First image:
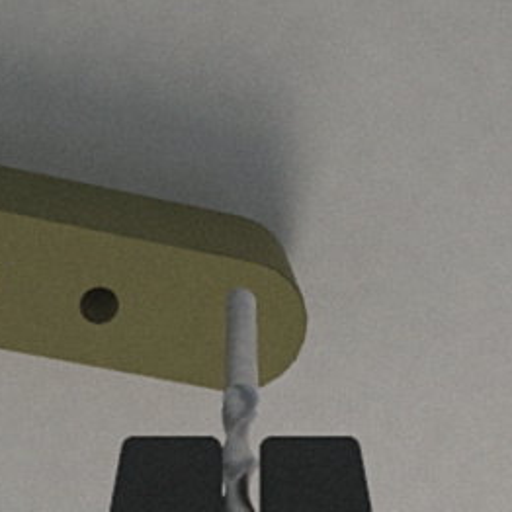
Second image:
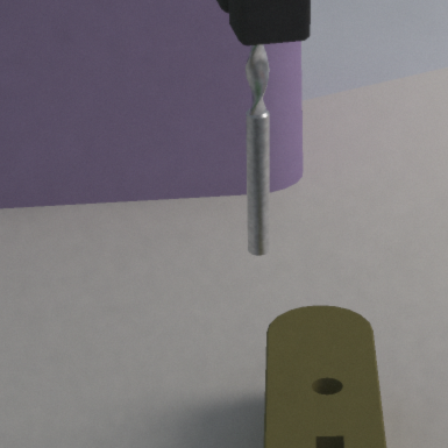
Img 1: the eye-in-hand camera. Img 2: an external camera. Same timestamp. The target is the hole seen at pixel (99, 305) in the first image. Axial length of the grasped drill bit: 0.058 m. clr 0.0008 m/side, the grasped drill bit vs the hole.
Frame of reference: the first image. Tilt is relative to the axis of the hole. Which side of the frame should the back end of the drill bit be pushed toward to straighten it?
Right

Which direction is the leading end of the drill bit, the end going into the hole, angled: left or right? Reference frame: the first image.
right
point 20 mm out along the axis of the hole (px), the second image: x=326, y=282
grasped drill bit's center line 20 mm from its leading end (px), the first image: x=240, y=375
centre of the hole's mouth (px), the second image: x=327, y=386
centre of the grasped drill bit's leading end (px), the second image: x=258, y=251
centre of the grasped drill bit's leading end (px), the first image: x=240, y=301
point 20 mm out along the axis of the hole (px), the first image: x=98, y=370
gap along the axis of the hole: 18.3 mm
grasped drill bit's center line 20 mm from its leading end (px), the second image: x=257, y=145
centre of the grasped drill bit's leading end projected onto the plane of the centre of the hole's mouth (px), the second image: x=262, y=342

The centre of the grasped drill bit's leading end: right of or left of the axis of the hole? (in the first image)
right

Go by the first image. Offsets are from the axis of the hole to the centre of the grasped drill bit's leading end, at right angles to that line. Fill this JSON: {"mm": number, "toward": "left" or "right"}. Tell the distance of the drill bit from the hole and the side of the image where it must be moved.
{"mm": 18.1, "toward": "left"}
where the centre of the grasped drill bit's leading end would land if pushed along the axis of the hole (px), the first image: x=226, y=249

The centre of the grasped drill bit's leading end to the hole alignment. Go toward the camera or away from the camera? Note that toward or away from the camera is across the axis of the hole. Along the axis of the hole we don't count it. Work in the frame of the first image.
away

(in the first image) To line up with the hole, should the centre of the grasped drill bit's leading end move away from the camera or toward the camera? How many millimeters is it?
away, 5.6 mm

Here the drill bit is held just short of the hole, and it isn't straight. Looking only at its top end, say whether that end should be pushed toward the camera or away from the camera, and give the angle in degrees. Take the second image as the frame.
Away from the camera, 6°

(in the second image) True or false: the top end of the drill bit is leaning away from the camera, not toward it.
False

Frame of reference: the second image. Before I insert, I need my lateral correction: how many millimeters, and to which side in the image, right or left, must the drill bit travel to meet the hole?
11.3 mm, right

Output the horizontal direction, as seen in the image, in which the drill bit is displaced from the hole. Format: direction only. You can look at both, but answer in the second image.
left
